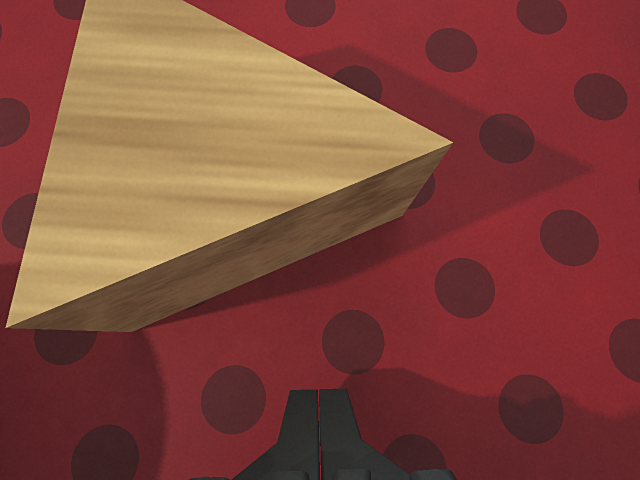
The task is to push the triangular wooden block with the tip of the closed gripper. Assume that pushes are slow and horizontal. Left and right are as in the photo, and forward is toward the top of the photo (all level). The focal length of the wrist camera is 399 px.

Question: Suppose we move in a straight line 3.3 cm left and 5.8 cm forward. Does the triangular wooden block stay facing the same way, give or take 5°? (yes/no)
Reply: no
